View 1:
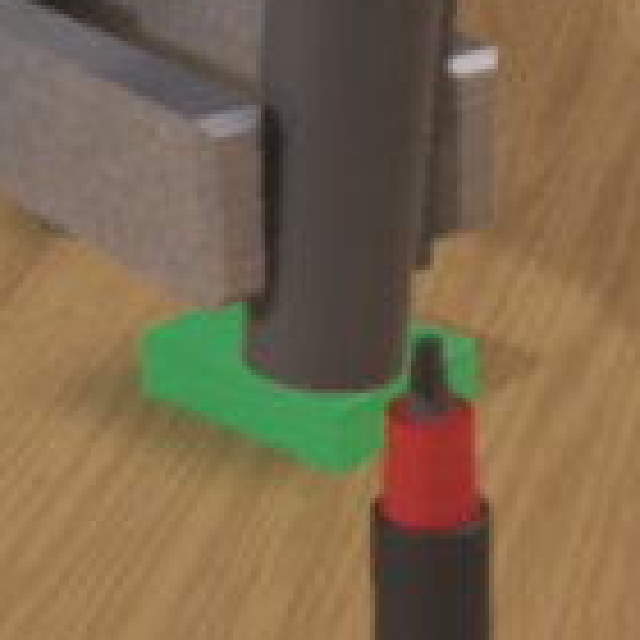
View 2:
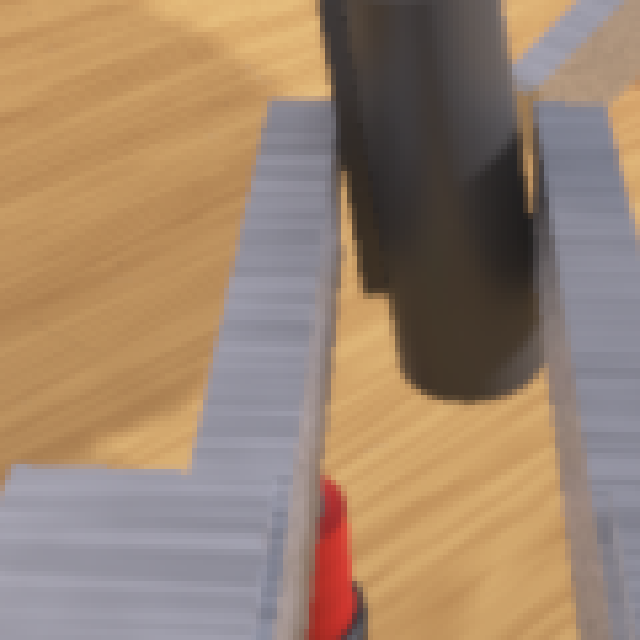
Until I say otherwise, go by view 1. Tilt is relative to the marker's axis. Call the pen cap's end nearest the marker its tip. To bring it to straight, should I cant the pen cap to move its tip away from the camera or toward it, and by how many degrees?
Tip away from the camera, 3.6°

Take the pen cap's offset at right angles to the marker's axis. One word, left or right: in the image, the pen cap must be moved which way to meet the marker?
right

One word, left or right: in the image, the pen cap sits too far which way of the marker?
left

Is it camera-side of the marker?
Yes.

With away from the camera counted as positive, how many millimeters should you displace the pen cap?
15.5 mm

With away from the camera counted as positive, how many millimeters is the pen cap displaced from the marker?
-15.5 mm

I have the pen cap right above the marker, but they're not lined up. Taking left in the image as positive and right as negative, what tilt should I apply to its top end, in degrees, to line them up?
6.0°
